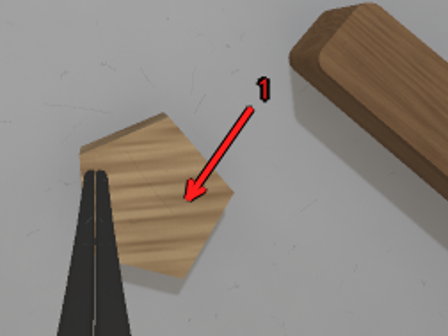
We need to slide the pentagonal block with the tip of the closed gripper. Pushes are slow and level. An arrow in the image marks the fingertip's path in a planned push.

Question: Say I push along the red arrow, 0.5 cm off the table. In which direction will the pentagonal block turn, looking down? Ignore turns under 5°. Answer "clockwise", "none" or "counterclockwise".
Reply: clockwise
